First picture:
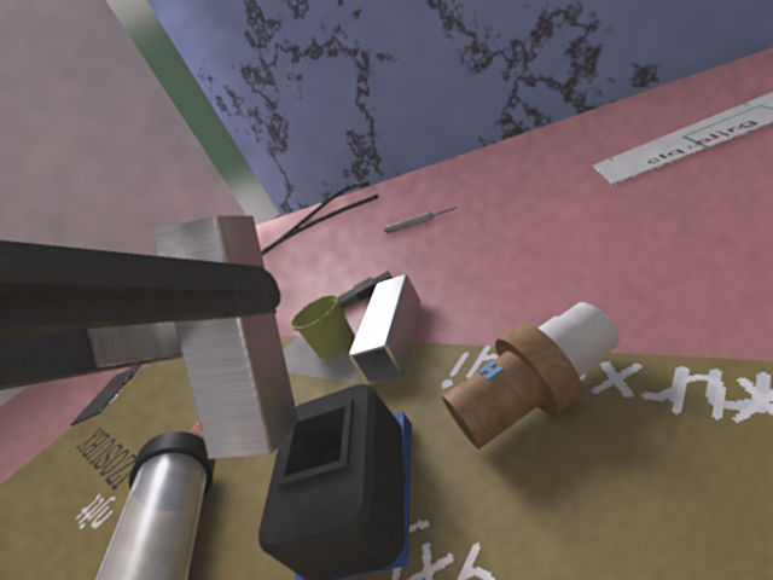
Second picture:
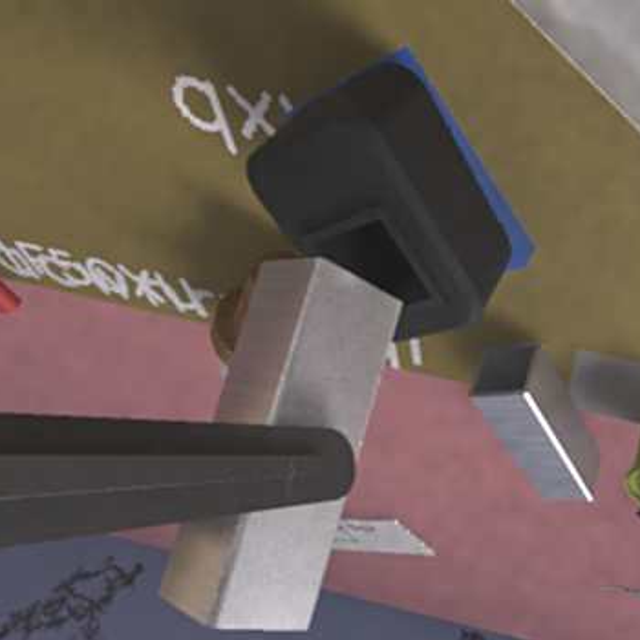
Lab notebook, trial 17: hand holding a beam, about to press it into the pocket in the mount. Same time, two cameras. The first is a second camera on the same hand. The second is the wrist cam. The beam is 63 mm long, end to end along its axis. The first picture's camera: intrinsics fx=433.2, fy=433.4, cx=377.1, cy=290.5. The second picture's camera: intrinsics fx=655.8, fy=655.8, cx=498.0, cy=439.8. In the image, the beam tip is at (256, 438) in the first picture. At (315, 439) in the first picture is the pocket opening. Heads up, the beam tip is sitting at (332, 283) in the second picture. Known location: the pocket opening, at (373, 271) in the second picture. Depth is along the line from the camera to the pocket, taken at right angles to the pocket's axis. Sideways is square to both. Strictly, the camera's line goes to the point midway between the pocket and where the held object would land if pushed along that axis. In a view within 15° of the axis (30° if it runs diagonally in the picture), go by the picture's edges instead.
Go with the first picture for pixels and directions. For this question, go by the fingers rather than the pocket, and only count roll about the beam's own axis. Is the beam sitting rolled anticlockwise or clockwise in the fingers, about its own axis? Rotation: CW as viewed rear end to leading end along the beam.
Anticlockwise

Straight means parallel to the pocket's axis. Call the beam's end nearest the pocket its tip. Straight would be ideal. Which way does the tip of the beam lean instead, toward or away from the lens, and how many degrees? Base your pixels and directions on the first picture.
Toward the lens, 11°

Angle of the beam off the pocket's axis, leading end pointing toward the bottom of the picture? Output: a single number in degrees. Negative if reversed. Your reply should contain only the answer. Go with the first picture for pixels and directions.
29

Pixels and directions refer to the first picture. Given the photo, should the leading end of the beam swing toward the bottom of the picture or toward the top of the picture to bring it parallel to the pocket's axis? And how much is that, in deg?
Up, 29 degrees
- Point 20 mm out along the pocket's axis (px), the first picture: (280, 403)
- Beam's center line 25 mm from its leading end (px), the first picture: (236, 356)
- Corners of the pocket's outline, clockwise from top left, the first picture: (295, 422), (345, 405), (339, 460), (284, 476)
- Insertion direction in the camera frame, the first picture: [0.46, 0.72, 0.52]
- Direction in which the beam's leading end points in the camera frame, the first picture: [0.18, 0.97, 0.14]
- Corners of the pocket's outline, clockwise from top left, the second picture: (313, 244), (380, 219), (432, 298), (367, 315)
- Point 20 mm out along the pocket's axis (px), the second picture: (330, 329)
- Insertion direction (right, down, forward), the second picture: [0.33, -0.74, 0.58]
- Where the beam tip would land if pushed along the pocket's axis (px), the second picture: (375, 228)
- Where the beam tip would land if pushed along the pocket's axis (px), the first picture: (291, 470)
